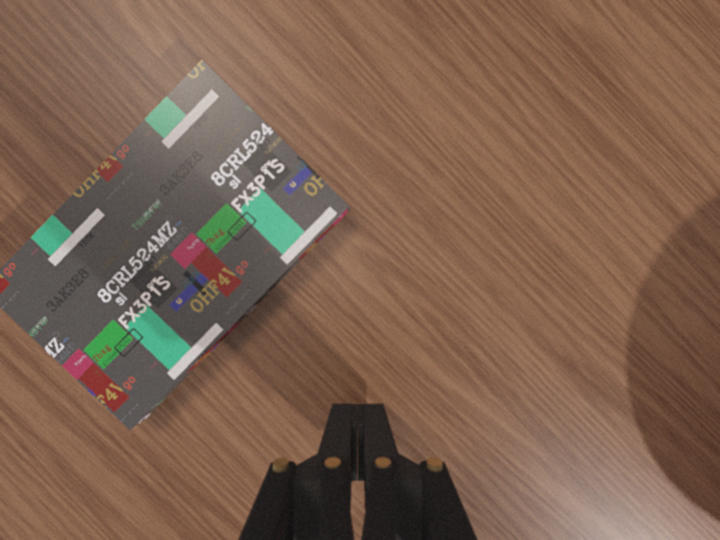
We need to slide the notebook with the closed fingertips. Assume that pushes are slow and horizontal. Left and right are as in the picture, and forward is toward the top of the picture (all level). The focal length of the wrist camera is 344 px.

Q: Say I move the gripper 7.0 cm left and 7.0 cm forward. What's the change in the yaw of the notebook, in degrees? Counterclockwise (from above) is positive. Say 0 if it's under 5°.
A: 0

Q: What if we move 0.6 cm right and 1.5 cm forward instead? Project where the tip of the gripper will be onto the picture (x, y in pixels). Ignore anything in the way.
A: (372, 394)

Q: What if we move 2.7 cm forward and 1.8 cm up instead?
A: (357, 382)
